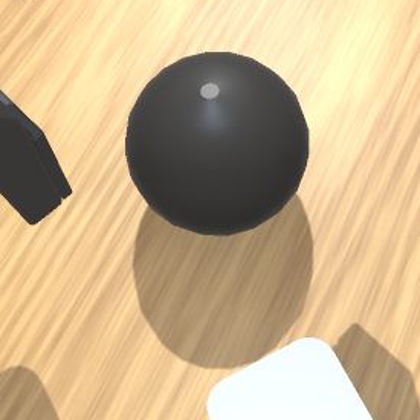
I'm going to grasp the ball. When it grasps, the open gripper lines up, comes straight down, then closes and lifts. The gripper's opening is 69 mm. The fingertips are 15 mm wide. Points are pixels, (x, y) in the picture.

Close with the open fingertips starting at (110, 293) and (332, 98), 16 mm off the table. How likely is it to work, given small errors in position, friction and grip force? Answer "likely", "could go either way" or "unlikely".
likely
